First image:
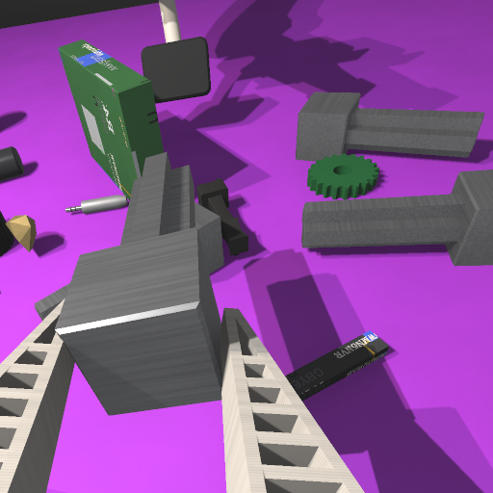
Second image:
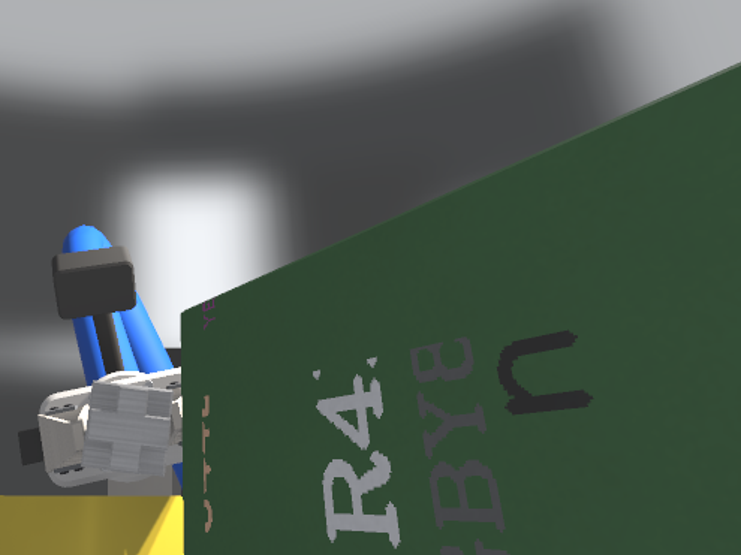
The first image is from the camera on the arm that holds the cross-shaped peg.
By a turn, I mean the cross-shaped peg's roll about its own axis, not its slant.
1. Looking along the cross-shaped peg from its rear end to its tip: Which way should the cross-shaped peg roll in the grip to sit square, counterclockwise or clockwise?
clockwise

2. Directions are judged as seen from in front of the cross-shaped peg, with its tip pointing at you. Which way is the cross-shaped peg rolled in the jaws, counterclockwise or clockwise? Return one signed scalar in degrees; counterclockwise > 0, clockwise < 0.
-18
